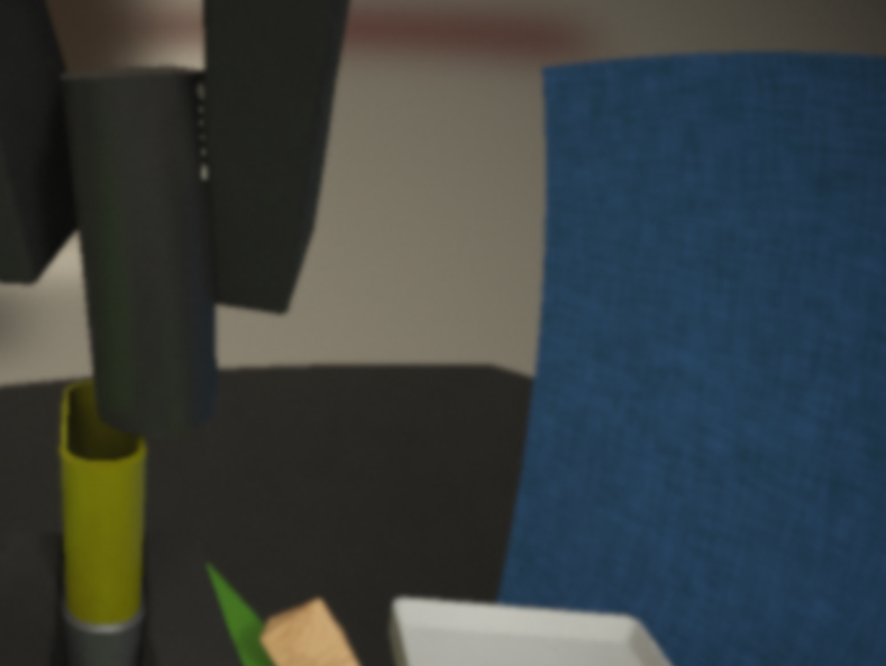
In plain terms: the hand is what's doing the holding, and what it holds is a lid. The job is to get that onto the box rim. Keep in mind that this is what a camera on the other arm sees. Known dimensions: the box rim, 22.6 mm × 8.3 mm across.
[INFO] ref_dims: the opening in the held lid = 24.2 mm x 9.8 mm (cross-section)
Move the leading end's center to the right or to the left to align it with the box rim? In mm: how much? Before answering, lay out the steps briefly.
Leading end at (148, 377), box rim at (101, 417)
Gap along the axis ≈ 2.5 mm
Pushed straight on, it lands at (148, 397)
Its miss has a component of 46.8 px to the right
Scale that way ≈ 9.12 px/mm
Offset = 46.8 / 9.12 = 5.1 mm
So: Left, 5.1 mm

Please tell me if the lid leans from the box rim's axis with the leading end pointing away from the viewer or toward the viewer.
Away

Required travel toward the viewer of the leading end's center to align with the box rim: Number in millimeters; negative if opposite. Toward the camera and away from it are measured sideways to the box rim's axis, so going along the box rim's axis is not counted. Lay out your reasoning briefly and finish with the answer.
Leading end at (148, 377), box rim at (101, 417)
Gap along the axis ≈ 2.5 mm
Pushed straight on, it lands at (148, 397)
Its miss has a component of 20.5 px away from the viewer
Scale that way ≈ 3.65 px/mm
Offset = 20.5 / 3.65 = 5.6 mm
So: 5.6

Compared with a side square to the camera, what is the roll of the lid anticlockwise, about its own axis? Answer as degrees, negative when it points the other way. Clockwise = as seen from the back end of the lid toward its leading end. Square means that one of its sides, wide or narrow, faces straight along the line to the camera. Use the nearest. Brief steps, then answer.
Across its leading end, its midline runs from (93, 382) to (203, 373)
Square to the camera, that would run from (93, 380) to (204, 375)
So it's rolled about 5° anticlockwise
So: 5

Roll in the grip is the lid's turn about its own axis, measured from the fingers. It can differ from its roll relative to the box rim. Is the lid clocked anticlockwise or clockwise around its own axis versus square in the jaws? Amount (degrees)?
Anticlockwise, 26 degrees
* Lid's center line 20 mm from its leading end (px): (137, 202)
